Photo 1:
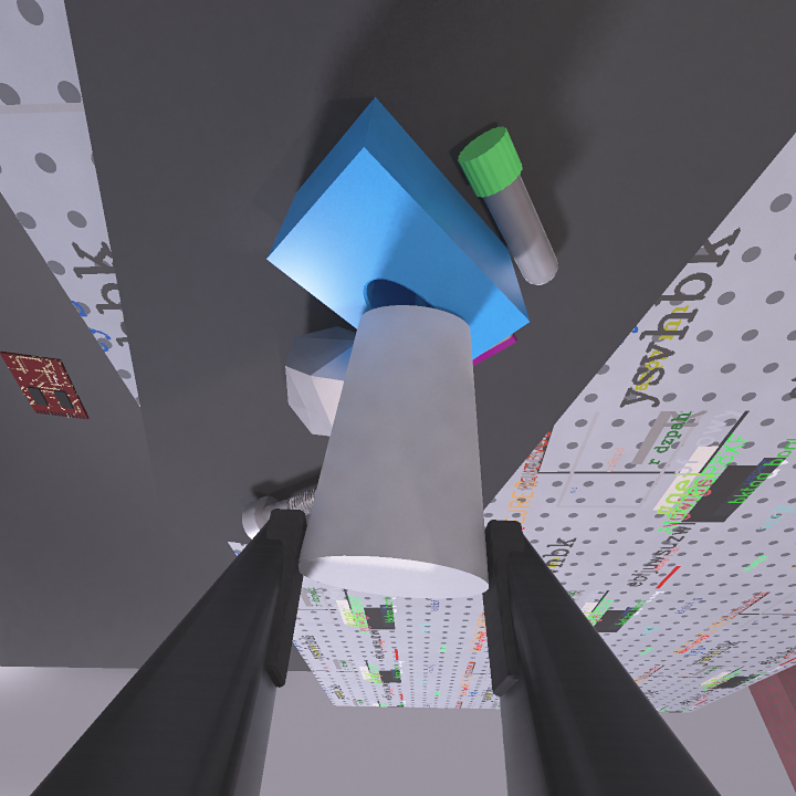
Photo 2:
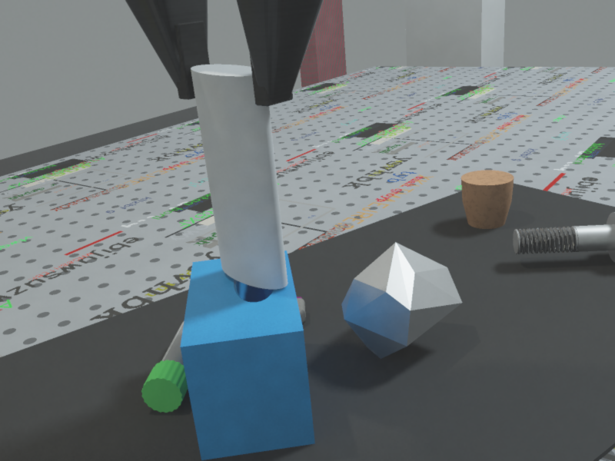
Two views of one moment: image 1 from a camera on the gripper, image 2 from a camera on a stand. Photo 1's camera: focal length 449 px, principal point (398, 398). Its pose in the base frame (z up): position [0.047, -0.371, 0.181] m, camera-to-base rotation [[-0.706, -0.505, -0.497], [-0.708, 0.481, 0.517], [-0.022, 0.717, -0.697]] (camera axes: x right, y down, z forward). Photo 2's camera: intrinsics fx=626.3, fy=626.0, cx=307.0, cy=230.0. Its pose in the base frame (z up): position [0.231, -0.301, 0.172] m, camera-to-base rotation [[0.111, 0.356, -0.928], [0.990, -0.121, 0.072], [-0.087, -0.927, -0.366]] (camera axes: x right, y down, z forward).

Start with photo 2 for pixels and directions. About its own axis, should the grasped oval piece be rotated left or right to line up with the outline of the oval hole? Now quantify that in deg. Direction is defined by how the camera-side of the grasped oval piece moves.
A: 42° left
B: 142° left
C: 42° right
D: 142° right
A
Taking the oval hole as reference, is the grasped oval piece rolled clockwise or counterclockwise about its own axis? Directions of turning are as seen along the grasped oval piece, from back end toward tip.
Counterclockwise
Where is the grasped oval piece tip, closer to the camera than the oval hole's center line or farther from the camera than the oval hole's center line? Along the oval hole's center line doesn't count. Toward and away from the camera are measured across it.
Farther
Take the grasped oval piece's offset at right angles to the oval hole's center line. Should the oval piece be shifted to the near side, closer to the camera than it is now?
Yes
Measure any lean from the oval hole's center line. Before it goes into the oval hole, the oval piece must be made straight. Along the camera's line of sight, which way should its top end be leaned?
Away from the camera
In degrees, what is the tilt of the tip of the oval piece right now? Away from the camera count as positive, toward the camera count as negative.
+4°
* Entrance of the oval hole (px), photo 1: (410, 319)
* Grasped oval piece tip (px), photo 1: (414, 326)
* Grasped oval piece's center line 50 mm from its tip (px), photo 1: (405, 432)
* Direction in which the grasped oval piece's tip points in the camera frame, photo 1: [0.08, -0.68, 0.73]
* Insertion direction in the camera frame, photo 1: [0.02, -0.72, 0.70]
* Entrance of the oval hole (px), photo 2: (254, 280)
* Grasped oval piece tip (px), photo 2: (253, 274)
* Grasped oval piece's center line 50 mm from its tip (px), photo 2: (239, 168)
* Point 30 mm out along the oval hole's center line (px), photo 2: (246, 217)
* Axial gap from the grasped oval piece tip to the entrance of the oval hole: 2 mm
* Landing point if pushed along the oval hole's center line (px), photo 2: (254, 279)
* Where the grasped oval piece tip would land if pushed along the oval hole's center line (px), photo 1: (414, 322)
